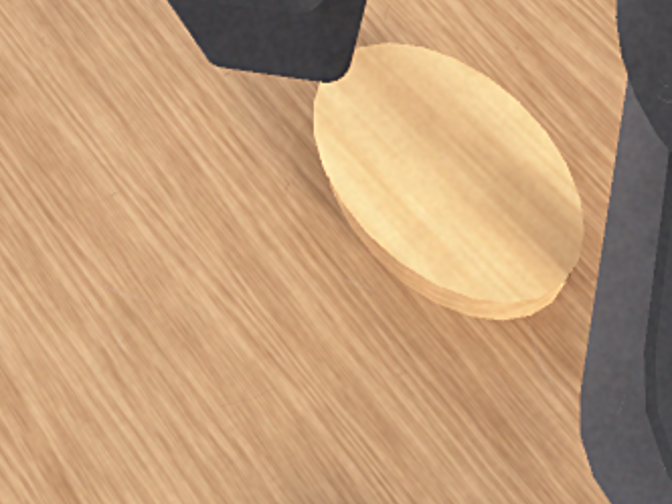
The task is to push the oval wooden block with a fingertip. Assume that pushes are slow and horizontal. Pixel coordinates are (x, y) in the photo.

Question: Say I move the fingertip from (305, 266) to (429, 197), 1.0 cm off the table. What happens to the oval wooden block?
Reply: It slides along with almost no turn.
